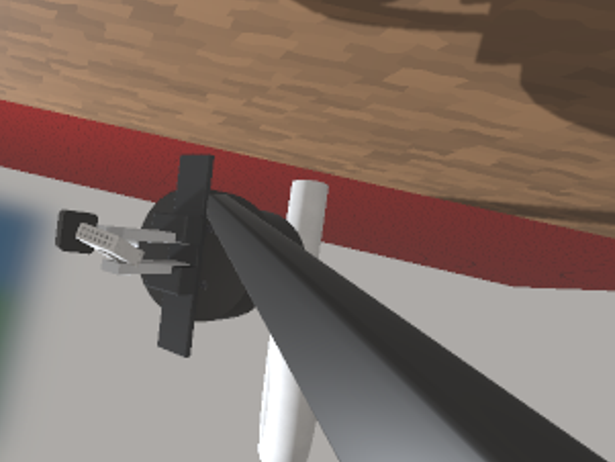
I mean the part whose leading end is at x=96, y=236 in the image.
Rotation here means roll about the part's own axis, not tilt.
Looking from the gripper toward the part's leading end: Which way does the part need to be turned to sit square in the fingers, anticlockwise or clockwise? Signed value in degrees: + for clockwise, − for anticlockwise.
9
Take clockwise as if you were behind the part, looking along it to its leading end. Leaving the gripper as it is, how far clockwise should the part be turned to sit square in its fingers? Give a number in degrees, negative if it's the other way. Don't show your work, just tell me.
9
